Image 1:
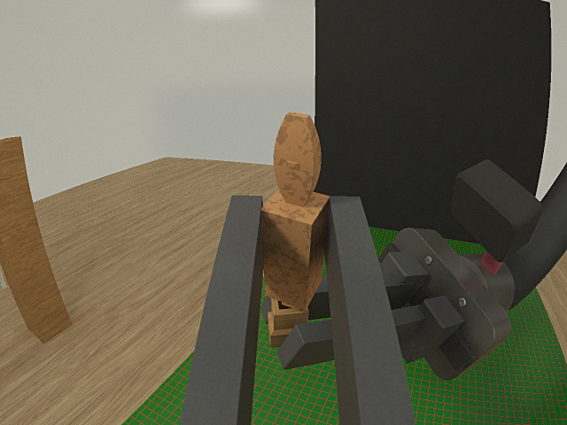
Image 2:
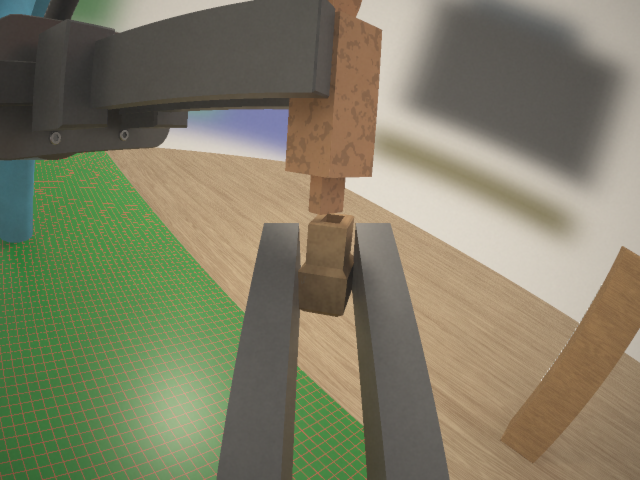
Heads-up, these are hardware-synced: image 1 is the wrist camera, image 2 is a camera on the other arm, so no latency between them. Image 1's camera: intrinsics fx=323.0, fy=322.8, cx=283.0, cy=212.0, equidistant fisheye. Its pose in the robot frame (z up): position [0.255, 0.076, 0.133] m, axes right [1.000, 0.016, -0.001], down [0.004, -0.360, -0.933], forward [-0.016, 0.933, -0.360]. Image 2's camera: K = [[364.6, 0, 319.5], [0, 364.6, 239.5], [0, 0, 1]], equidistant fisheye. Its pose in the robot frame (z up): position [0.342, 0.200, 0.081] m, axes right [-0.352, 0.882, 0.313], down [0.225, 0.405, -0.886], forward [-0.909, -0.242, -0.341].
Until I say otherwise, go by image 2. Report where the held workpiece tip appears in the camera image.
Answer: (325, 212)
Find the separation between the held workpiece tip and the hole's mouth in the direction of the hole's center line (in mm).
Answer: 2 mm
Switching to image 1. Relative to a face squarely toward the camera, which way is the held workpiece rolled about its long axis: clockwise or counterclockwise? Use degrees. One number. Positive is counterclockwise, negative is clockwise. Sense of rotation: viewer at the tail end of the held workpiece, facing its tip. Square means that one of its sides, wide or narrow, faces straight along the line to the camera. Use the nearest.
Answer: -23.1
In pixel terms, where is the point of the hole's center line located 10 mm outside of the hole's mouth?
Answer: (290, 287)
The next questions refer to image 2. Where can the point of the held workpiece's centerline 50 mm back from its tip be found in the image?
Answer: (339, 15)
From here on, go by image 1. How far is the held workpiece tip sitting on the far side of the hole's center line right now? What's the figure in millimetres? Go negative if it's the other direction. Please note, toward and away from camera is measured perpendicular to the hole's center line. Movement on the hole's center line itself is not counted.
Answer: -1
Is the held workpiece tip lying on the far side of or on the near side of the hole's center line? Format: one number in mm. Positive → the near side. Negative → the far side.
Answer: 1
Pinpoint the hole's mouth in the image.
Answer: (289, 303)
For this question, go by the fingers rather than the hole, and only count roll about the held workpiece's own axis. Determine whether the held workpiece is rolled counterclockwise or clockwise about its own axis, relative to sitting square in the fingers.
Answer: clockwise
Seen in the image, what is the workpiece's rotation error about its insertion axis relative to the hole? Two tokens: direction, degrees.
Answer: clockwise 33.0
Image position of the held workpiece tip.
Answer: (293, 304)
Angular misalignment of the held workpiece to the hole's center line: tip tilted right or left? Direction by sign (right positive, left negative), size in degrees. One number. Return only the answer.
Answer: 1.2
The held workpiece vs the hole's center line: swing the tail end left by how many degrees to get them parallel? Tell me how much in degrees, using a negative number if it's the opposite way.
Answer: -1.2
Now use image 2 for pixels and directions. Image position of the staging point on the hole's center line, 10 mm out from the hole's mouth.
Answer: (336, 179)
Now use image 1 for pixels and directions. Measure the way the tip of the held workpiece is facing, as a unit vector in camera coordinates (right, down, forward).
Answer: [0.00, 0.80, 0.60]
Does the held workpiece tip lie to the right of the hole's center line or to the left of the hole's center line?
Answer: right
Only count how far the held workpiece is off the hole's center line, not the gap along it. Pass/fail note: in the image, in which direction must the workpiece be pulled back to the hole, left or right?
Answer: Left
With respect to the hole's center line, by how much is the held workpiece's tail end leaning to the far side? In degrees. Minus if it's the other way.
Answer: -1.2
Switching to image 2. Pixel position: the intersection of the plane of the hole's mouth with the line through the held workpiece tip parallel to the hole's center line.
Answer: (325, 218)
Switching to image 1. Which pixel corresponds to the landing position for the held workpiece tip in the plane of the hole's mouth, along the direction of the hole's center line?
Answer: (293, 306)
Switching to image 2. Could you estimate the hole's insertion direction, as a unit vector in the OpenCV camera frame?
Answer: [-0.08, 0.95, 0.29]
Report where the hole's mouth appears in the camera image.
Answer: (332, 218)
